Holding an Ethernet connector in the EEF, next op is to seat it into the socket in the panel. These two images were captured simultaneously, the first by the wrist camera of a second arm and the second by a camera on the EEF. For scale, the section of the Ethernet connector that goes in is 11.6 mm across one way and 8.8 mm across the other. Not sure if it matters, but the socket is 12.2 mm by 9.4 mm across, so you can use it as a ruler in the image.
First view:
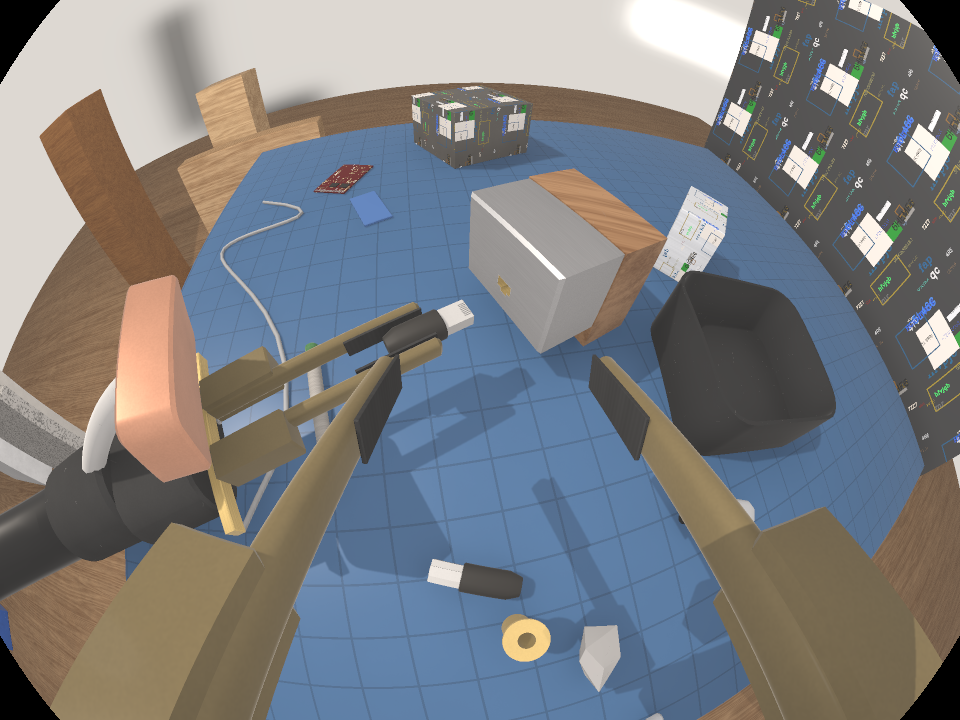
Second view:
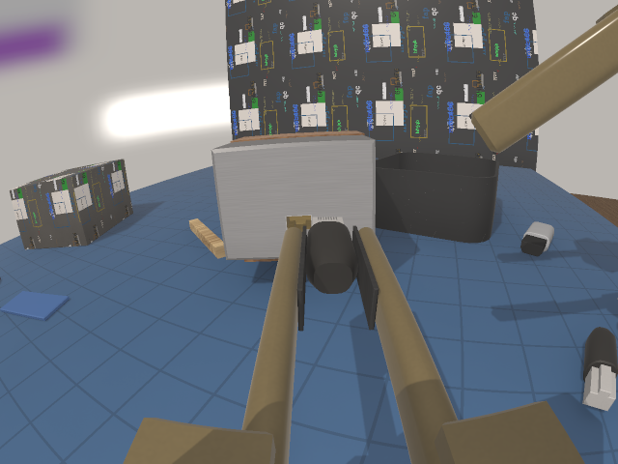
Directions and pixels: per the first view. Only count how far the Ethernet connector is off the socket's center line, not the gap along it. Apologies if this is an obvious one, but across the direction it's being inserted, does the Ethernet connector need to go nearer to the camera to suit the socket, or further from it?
further

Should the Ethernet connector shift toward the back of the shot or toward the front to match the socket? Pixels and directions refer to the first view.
Toward the back

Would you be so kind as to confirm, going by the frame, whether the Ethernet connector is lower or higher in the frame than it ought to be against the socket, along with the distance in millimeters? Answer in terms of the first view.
Lower, 5.1 mm

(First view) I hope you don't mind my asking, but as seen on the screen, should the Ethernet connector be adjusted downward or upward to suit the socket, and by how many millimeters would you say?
Upward, 5.1 mm

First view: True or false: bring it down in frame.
False
